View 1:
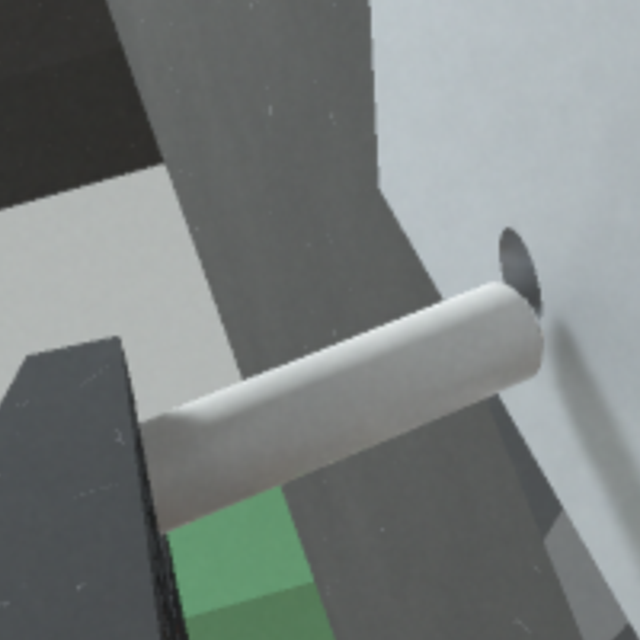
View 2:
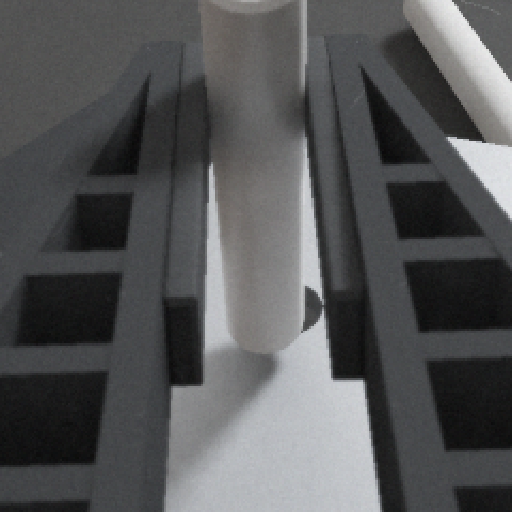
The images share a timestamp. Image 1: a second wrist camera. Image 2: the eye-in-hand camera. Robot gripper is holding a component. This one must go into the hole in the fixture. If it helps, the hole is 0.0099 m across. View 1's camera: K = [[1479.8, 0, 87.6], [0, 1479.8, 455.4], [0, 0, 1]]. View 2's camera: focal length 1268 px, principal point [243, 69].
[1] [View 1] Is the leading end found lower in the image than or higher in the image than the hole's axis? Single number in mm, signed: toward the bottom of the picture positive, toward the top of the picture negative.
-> 4.2
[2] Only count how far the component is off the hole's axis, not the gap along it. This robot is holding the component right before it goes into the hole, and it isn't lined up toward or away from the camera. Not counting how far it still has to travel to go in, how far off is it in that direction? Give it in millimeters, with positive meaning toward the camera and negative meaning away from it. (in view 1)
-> +3.5 mm
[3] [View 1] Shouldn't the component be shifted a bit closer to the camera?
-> No
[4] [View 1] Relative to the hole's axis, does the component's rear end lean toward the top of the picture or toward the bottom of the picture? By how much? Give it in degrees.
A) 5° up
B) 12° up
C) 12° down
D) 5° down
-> D
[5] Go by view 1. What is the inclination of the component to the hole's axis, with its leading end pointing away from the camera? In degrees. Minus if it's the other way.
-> 15
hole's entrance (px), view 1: [520, 279]
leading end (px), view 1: [515, 329]
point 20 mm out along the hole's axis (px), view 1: [311, 338]
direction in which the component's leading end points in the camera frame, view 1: [0.90, -0.36, 0.26]
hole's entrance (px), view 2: [283, 307]
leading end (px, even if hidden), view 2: [264, 321]
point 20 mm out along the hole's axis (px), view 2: [276, 182]
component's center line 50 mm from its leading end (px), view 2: [254, 46]
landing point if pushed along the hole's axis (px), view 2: [266, 337]
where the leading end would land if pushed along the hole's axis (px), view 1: [544, 320]
